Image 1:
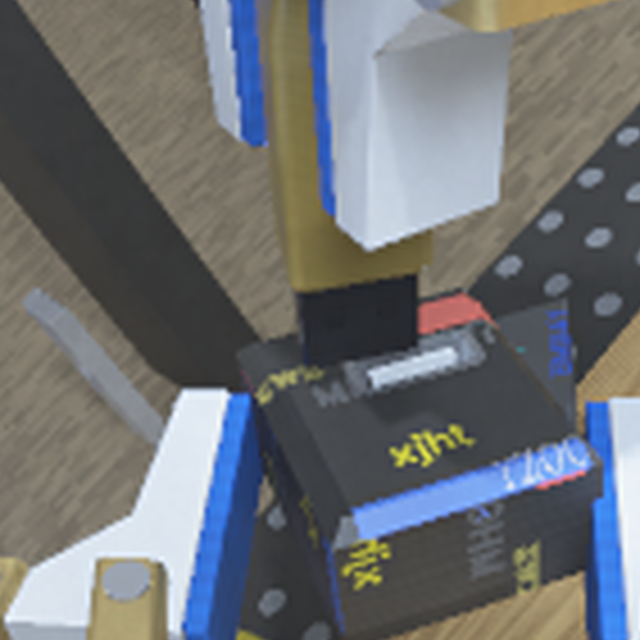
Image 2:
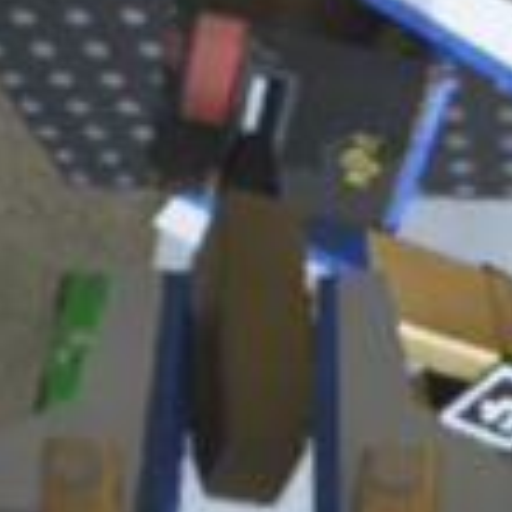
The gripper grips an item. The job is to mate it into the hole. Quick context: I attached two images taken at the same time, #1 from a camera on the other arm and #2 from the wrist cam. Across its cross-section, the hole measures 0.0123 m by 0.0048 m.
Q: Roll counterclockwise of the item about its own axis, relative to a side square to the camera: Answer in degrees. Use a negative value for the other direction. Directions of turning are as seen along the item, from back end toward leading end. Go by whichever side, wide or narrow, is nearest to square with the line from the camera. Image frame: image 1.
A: 10
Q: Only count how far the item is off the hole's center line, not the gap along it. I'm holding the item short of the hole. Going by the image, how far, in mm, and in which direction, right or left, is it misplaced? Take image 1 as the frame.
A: 5.6 mm, left
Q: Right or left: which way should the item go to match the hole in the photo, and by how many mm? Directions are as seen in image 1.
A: Right, 5.6 mm
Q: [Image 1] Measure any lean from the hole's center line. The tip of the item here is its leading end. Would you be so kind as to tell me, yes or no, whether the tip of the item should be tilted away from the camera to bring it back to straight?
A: No
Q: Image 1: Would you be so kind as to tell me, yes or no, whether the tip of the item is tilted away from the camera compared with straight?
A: Yes
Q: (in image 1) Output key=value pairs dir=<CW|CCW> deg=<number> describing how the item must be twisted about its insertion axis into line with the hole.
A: dir=CCW deg=7
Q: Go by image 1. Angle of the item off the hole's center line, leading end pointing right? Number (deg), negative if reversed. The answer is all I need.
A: -2
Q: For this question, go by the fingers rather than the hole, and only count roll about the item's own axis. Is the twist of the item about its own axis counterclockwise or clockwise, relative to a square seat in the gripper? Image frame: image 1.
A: Clockwise
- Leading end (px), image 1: (358, 346)
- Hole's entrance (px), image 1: (414, 360)
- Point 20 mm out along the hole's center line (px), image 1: (402, 192)
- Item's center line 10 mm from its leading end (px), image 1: (354, 269)
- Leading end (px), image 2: (242, 166)
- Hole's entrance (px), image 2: (259, 115)
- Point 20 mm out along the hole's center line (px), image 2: (245, 230)
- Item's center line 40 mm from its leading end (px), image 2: (252, 434)
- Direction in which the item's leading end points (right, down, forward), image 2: [-0.08, -0.67, 0.74]
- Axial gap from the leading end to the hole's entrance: 3.1 mm
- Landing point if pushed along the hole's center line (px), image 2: (244, 150)
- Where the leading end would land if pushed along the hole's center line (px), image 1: (361, 371)
